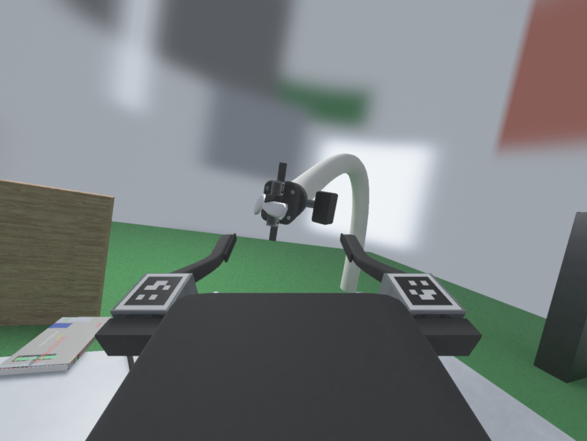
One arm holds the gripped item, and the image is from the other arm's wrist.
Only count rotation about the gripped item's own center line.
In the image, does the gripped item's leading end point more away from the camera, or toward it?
Toward

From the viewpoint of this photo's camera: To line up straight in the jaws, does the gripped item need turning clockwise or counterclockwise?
Counterclockwise

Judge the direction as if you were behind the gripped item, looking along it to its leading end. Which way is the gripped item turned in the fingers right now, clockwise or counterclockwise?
Counterclockwise

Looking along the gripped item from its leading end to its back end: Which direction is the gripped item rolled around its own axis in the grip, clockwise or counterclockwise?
Clockwise

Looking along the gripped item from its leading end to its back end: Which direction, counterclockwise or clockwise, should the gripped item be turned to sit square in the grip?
Counterclockwise
